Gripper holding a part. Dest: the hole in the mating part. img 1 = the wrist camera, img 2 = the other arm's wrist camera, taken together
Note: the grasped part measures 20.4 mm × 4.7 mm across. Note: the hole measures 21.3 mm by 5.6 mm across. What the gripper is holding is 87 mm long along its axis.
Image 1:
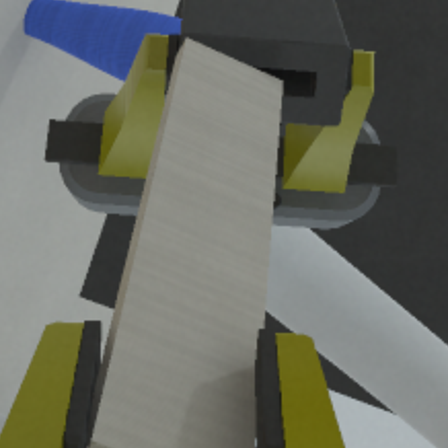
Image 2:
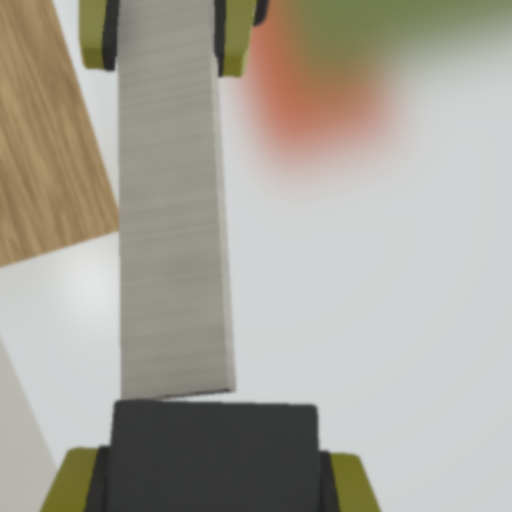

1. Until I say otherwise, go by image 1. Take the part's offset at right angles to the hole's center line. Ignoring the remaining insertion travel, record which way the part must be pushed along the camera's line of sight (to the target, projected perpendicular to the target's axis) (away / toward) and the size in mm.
Away, 5.4 mm
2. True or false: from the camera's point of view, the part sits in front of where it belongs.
True
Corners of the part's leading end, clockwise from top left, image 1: [186, 36], [283, 80], [272, 98], [176, 55]
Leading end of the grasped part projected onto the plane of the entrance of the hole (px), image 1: [229, 58]
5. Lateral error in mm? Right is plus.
-6.0 mm
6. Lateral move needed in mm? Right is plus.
6.0 mm
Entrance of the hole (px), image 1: [261, 81]
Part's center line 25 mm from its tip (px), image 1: [216, 150]
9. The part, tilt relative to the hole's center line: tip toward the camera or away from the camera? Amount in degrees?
10° toward
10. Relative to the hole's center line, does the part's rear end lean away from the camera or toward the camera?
Away
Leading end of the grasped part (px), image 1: [229, 67]
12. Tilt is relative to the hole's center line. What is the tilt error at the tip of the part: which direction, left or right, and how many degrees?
Right, 6°
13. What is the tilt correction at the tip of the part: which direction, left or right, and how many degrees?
Left, 6°
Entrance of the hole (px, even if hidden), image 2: [215, 416]
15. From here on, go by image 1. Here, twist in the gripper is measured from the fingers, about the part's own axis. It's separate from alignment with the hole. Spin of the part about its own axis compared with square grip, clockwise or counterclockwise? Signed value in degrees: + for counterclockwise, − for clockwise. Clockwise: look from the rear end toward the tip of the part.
-22
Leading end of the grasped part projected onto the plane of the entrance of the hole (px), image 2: [177, 423]
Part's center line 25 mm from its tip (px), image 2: [173, 261]
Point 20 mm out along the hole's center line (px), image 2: [219, 308]
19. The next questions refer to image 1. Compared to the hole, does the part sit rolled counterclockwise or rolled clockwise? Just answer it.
Clockwise
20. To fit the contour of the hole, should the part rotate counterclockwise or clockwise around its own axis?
Counterclockwise
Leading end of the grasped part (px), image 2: [178, 396]
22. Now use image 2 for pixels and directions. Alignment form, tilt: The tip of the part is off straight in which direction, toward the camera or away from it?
The tip is off straight by 11° away from the camera.
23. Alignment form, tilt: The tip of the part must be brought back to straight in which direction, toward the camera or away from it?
The tip must be brought back 11° toward the camera.
